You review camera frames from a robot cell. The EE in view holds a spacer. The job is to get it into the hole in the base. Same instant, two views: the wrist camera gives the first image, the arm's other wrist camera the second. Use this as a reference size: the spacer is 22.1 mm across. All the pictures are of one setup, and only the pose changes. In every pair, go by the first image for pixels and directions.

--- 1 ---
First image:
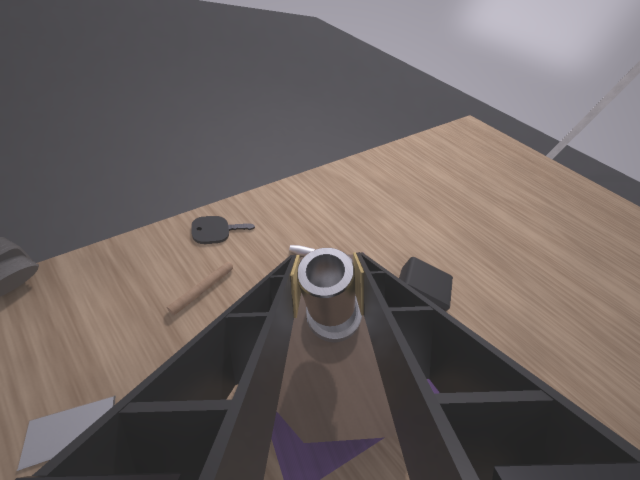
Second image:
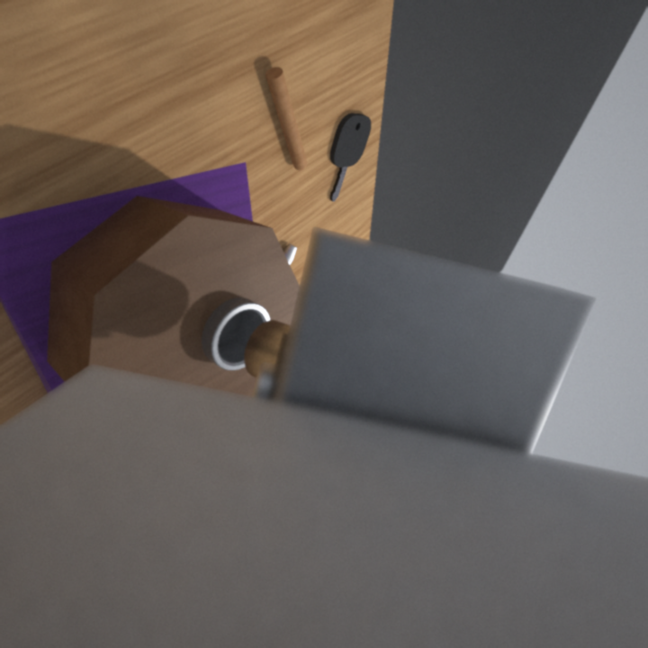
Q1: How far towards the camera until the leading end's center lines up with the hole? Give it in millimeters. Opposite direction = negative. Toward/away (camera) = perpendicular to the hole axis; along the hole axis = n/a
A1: -2.4
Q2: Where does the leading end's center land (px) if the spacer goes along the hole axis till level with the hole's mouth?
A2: (330, 313)
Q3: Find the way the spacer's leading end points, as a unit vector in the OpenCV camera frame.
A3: [0.11, 0.62, 0.77]

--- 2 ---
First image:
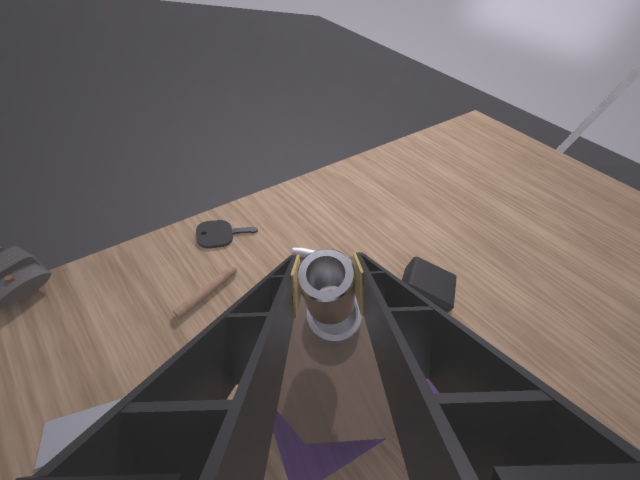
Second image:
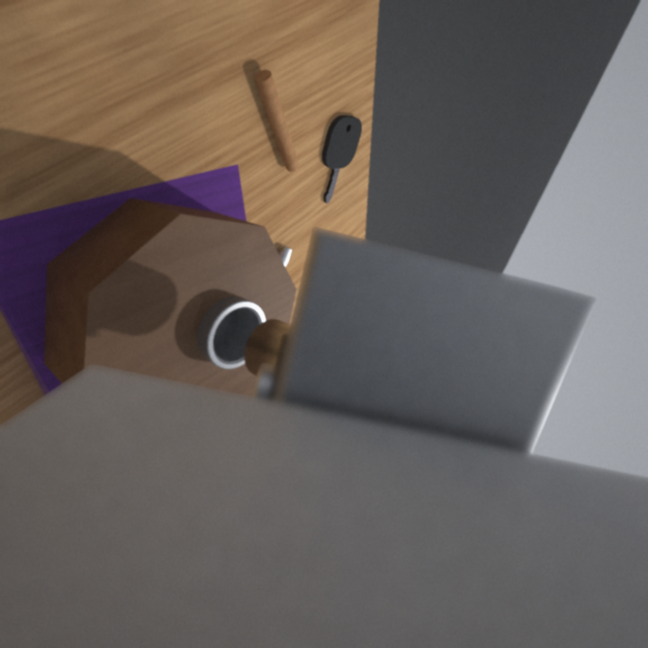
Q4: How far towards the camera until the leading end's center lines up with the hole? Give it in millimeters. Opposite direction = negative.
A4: -0.6
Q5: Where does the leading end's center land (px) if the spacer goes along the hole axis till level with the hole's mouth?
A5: (330, 312)
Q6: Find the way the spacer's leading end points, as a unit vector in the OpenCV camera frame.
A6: [0.10, 0.56, 0.82]

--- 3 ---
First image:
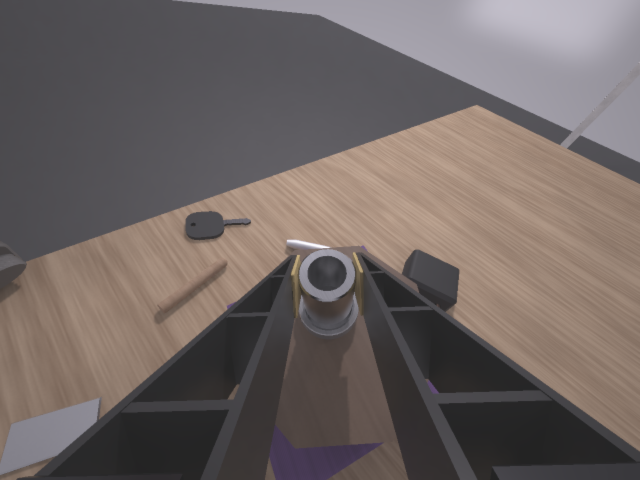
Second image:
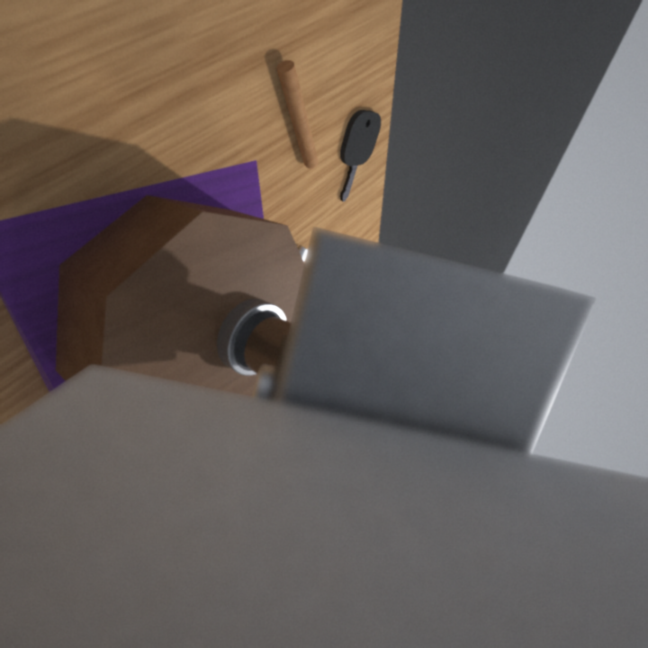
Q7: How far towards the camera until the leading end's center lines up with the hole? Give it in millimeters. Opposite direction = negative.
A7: 0.0
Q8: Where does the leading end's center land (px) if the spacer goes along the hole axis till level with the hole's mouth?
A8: (328, 304)
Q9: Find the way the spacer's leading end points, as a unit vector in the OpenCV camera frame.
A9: [0.04, 0.57, 0.82]
